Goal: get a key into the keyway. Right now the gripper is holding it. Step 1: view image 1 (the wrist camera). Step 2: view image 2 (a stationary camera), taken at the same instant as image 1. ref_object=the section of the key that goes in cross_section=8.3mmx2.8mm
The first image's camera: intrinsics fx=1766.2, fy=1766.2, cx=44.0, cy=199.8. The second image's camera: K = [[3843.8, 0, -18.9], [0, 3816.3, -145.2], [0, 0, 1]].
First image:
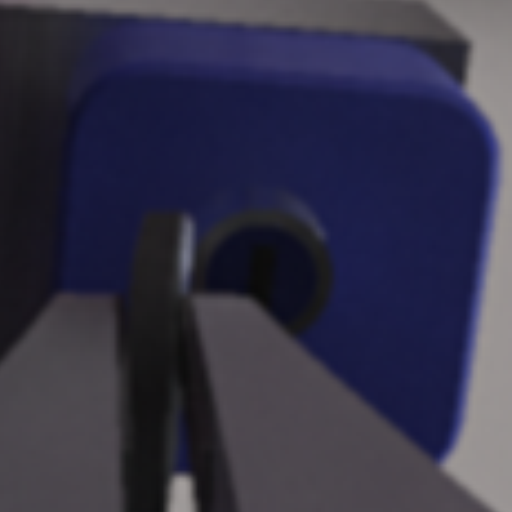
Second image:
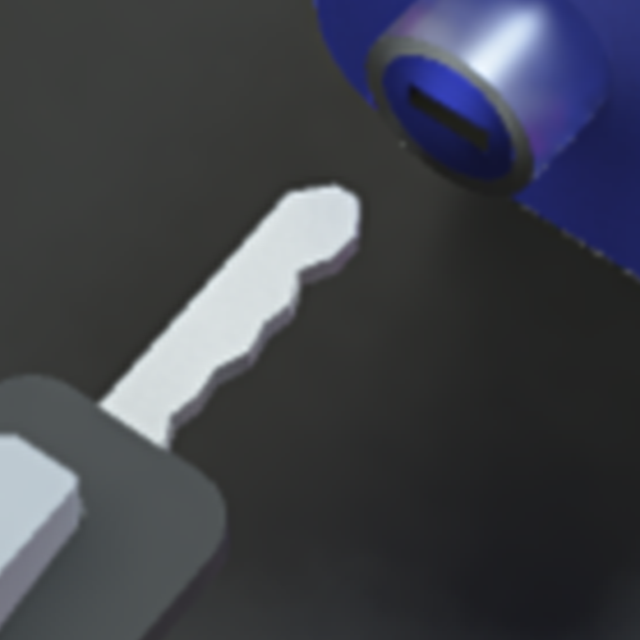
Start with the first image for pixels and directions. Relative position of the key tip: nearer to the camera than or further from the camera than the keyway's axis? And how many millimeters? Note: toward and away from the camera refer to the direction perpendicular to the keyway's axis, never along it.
Nearer, 9 mm
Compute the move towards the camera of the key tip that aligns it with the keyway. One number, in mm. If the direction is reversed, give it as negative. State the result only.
-9
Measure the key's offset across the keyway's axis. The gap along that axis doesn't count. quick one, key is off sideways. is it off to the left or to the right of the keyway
to the left
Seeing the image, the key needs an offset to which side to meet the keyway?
The right
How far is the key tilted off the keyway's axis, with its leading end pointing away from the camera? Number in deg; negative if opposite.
2
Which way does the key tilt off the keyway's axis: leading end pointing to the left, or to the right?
Right
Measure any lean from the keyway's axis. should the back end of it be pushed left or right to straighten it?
right
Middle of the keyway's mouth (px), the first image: [260, 278]
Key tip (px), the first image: [178, 240]
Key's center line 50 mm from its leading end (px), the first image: [151, 385]
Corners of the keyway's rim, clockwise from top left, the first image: [251, 244], [277, 246], [269, 312], [244, 309]
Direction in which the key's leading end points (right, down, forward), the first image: [0.12, -0.25, 0.96]
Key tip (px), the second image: [347, 200]
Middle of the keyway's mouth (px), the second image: [448, 117]
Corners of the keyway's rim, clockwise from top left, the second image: [409, 81], [490, 131], [487, 153], [407, 102]
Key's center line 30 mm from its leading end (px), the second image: [138, 437]
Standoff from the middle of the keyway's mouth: 6 mm
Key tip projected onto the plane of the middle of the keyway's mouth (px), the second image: [389, 157]
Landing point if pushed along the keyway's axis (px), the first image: [176, 226]
